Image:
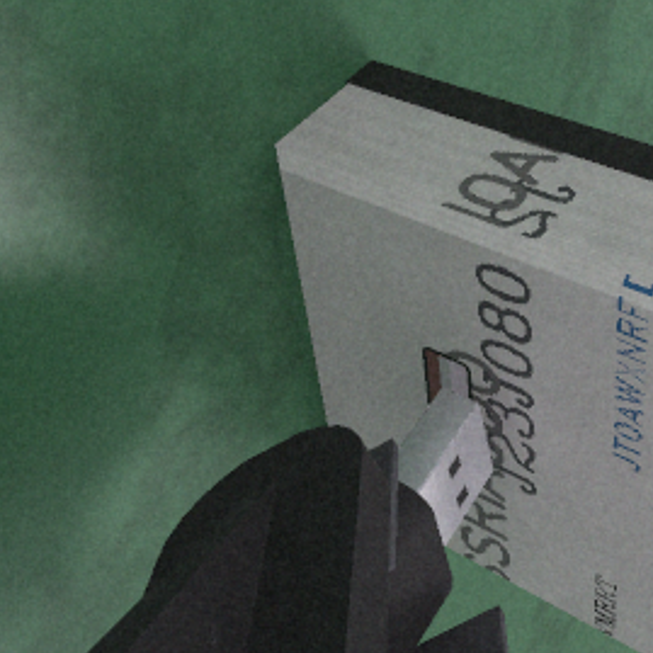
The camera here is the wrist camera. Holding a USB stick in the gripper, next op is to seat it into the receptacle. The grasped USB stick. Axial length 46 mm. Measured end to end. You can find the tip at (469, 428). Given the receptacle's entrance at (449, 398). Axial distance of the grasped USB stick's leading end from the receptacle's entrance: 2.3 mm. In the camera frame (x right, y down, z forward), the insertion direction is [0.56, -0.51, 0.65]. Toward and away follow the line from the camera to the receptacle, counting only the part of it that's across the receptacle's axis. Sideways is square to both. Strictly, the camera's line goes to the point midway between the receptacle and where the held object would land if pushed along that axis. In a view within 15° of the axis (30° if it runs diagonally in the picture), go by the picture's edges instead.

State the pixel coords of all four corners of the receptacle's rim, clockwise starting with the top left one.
(425, 348), (466, 367), (473, 447), (434, 428)
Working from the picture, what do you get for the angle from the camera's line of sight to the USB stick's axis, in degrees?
65.3
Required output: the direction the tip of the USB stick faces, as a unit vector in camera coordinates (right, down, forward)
[0.55, -0.60, 0.58]
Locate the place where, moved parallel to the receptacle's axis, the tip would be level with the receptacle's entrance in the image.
(481, 412)
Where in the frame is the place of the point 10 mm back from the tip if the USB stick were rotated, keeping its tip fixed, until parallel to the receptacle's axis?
(414, 500)
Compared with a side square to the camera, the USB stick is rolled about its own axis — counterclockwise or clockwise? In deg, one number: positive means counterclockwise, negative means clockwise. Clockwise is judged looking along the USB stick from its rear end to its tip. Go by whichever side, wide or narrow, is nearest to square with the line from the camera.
+25.2
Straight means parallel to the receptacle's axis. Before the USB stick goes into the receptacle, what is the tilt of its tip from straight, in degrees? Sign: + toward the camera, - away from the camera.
+6.3°
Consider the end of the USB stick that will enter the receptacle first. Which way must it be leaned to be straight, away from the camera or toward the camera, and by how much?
Away from the camera, 6.3°
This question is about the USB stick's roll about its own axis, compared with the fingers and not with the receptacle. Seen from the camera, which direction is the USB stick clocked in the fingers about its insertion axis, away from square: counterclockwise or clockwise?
clockwise
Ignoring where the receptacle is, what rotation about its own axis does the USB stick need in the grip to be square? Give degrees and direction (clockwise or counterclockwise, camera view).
31.6° counterclockwise
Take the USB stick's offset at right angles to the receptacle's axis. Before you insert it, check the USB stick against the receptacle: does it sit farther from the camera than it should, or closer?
Closer
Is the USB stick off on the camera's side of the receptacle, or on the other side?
the camera's side
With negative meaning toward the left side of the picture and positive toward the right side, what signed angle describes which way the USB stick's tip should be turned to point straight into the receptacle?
+3.1°
